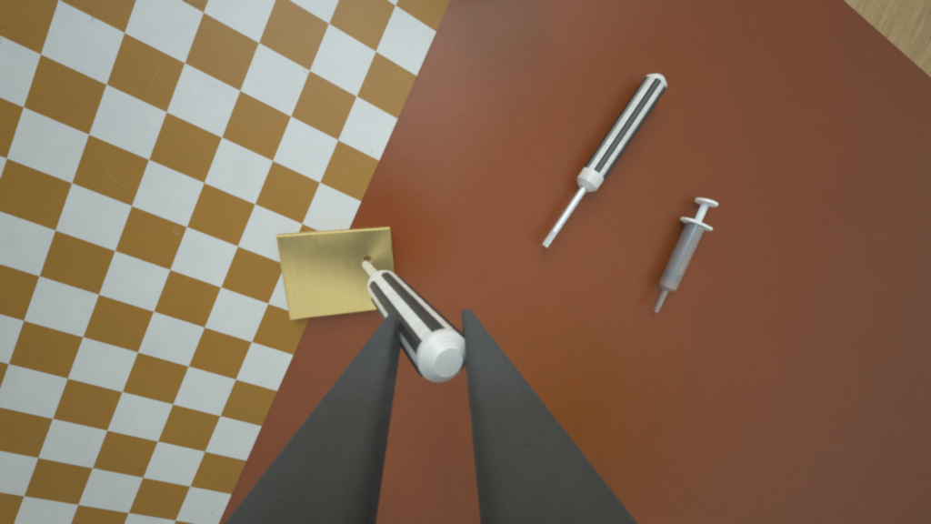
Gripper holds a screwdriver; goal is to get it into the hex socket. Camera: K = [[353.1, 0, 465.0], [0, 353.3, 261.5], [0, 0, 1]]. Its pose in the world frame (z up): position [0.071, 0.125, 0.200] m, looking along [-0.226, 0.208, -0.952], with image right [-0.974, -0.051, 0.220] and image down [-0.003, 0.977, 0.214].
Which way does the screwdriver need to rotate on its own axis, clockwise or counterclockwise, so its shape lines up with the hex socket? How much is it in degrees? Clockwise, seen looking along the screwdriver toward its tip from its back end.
Can't tell exactly from this view: probably between 17° clockwise and 14° counterclockwise. A closer look or another angle would help.
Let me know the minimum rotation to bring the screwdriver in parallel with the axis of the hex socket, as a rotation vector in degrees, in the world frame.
[-1, 12, 0]
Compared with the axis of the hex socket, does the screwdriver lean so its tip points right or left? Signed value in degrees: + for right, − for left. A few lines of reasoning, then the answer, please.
Tip at (365, 264)
50 mm back along its center line: (386, 289)
If it were straight, that would be at (359, 291)
The difference has a component of 27.2 px right
At about 2.55 px/mm, that's 27.2 / 2.55 = 10.7 mm
Its back end leans asin(10.7 / 50) = 12° that way, so its tip points left
Answer: -12
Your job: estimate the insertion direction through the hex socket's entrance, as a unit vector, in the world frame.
[0.00, 0.00, -1.00]
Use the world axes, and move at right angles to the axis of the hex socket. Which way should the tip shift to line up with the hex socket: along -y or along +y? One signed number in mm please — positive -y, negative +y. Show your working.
Move right ≈ 1.0 mm, along [-1.00, -0.05, 0.00]
Move down in the image ≈ -2.3 mm, along [-0.05, 1.00, 0.00]
y: 1.0 × -0.05 + -2.3 × 1.0 = -2.3 mm
Answer: +2.3
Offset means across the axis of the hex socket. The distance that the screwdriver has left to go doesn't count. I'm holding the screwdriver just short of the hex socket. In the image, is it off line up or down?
down
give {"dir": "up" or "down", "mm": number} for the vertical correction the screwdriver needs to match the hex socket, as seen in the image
{"dir": "up", "mm": 2.3}
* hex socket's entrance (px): (367, 259)
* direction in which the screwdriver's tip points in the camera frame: [-0.42, -0.20, 0.88]
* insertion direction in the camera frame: [-0.22, -0.21, 0.95]
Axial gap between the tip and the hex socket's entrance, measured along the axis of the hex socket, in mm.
Can't tell exactly from nearly end-on: about 0 to 13 mm. A side view would help.
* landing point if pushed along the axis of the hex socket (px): (365, 263)
